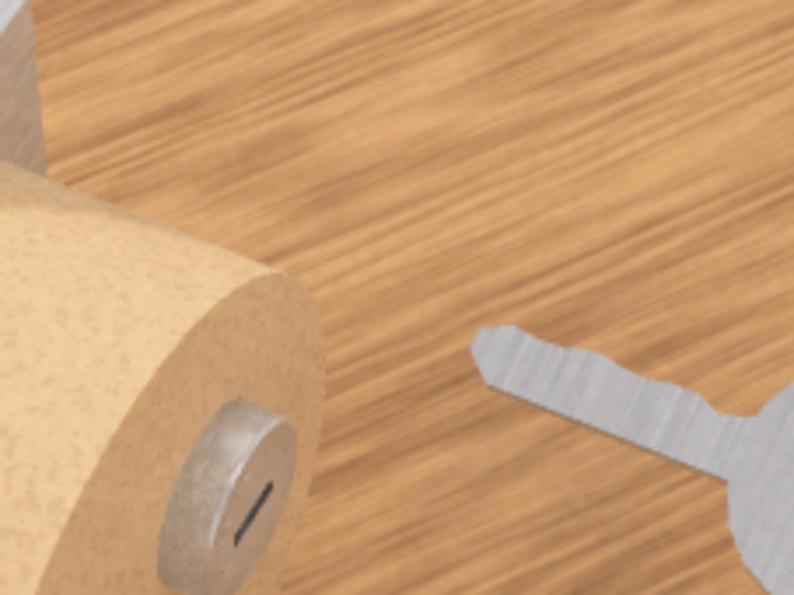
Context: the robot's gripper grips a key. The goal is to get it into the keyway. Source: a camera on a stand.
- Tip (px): (476, 341)
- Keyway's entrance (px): (253, 512)
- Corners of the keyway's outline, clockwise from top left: (271, 477), (271, 490), (234, 548), (234, 535)
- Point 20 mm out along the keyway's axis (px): (434, 587)
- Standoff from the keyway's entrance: 13 mm
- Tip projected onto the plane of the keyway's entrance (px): (361, 295)
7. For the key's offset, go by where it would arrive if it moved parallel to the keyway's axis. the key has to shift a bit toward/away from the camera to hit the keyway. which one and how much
toward, 7 mm
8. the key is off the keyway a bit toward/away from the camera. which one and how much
away, 7 mm
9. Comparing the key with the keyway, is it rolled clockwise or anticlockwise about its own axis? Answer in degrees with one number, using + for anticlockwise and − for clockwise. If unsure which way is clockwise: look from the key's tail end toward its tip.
20
